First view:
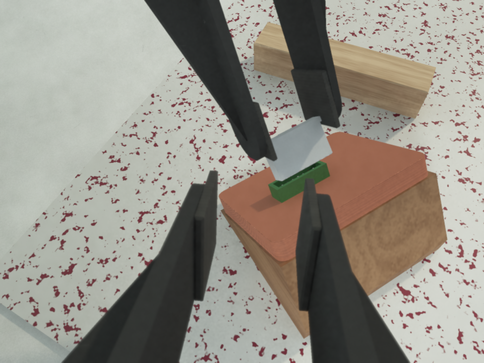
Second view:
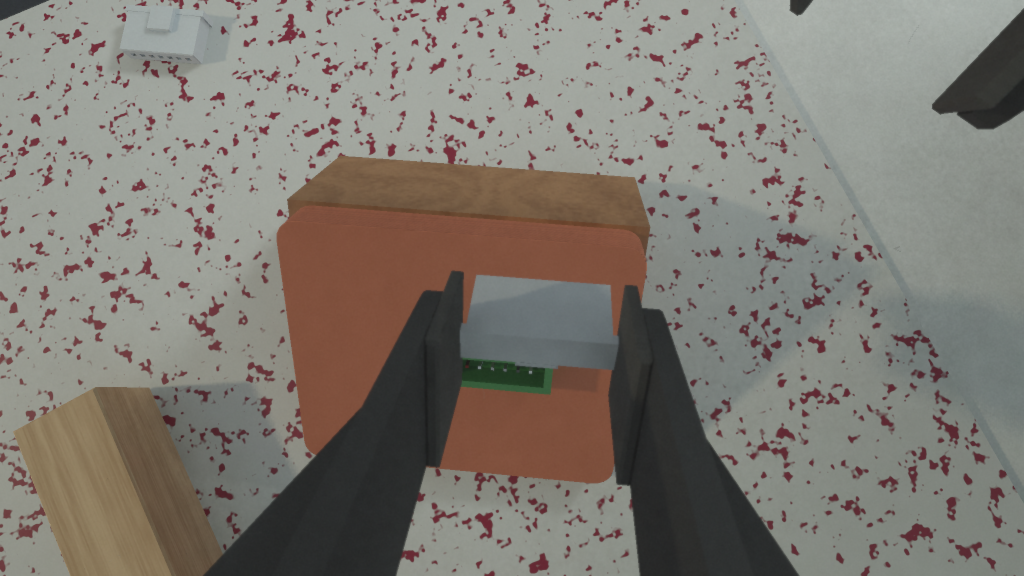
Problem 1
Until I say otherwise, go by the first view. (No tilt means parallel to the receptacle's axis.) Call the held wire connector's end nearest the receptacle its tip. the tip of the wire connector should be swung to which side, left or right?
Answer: left
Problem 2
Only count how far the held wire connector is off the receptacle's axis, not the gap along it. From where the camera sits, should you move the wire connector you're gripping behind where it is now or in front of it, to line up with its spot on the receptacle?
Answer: Behind
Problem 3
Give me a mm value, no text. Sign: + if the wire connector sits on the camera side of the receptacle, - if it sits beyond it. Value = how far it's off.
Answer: 33
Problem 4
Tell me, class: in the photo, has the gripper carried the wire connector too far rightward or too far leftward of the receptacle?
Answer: It has carried it too far rightward.
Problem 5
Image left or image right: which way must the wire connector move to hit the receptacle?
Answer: Image left
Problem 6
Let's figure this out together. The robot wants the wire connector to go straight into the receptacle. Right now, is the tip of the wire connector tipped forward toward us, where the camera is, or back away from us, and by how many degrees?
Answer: Forward toward us, 11 degrees.
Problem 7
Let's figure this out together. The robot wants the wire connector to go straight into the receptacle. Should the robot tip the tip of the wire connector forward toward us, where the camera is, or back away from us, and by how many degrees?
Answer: Back away from us, 11 degrees.
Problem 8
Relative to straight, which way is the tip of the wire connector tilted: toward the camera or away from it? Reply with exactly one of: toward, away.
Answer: toward
